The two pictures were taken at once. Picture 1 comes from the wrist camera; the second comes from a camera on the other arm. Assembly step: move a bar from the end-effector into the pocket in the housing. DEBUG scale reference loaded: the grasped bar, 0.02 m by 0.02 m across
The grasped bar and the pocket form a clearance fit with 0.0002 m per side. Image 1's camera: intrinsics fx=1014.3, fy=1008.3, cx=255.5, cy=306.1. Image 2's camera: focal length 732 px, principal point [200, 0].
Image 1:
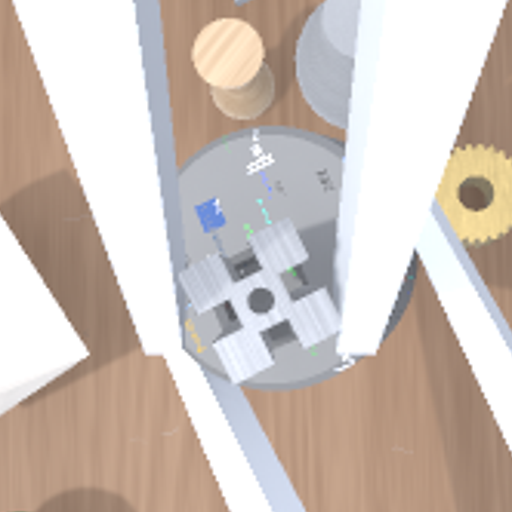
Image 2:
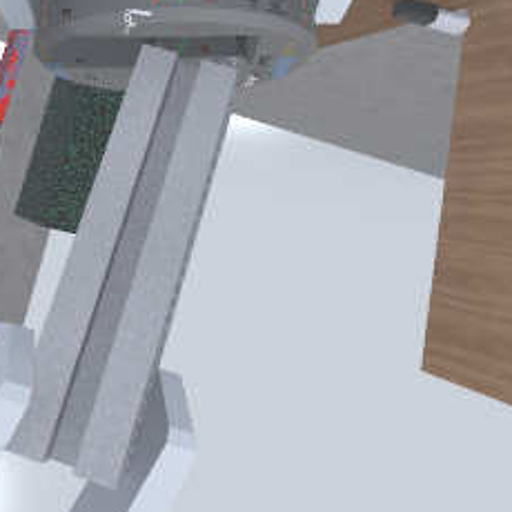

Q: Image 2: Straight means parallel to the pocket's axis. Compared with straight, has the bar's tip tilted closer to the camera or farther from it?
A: Farther from the camera.

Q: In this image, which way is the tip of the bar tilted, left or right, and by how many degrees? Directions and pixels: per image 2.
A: Right, 18 degrees

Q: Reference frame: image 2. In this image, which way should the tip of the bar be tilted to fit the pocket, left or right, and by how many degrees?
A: Left, 18 degrees

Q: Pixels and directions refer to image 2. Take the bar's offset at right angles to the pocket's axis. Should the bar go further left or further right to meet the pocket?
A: right
